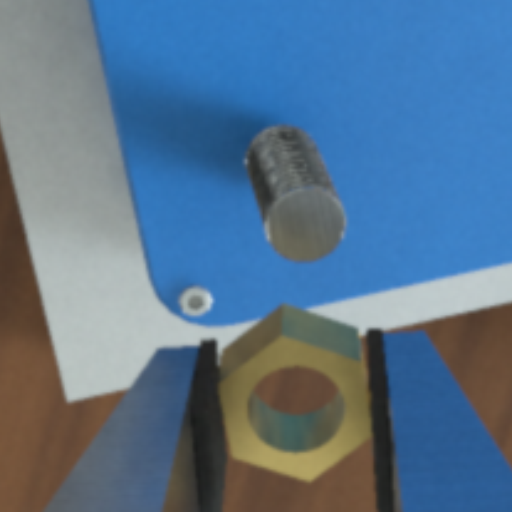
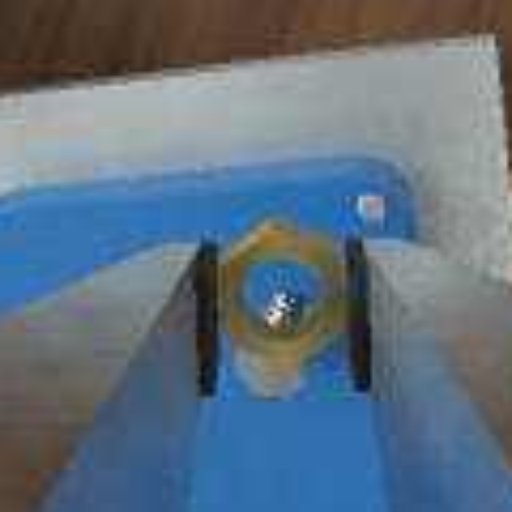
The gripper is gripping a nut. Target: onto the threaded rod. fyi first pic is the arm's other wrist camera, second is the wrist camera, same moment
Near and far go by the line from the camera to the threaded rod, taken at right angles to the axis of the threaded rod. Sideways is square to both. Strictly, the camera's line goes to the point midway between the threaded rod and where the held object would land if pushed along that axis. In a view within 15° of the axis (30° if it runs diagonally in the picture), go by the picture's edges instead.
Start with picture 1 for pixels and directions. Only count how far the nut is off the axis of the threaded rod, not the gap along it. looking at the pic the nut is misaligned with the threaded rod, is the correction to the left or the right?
to the right
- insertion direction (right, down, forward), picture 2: [0.12, -0.14, 0.98]
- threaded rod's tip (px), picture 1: (306, 226)
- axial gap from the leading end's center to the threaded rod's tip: 8.3 mm
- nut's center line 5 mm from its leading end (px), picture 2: (282, 293)
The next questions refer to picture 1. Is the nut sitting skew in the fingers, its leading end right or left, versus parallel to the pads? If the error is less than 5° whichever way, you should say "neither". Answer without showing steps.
neither
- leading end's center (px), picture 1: (296, 373)
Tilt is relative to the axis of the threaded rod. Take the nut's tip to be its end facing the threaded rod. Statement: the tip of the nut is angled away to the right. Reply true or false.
true
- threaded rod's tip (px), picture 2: (269, 367)
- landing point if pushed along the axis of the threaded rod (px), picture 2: (290, 268)
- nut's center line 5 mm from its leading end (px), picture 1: (296, 394)
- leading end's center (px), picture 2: (282, 283)
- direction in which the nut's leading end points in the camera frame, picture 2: [-0.02, -0.14, 0.99]
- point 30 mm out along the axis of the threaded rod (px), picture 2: (234, 445)
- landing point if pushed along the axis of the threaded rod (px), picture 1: (287, 341)
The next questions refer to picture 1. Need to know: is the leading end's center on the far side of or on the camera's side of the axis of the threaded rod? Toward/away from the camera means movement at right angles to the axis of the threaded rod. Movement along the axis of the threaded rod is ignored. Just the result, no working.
far side
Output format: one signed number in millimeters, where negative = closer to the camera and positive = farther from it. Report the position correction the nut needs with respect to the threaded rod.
-13.6
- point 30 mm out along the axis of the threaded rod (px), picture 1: (347, 339)
